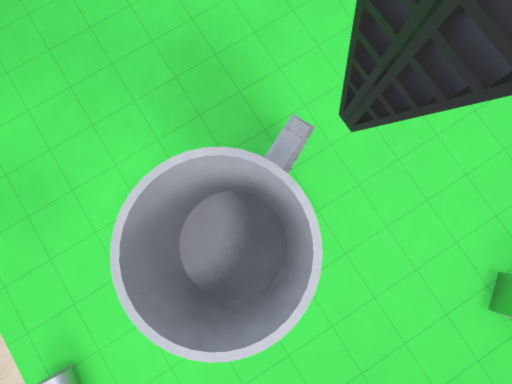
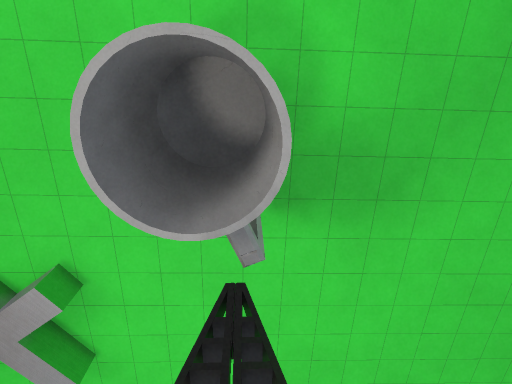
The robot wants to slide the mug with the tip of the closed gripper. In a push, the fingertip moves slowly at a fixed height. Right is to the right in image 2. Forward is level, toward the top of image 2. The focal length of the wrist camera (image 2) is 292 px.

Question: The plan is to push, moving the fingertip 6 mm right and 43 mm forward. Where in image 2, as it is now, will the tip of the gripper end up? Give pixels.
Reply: (244, 220)

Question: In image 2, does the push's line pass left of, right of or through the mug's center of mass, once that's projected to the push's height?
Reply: Right of it

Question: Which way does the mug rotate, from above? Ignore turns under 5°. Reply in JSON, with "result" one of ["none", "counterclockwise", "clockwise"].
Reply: {"result": "counterclockwise"}
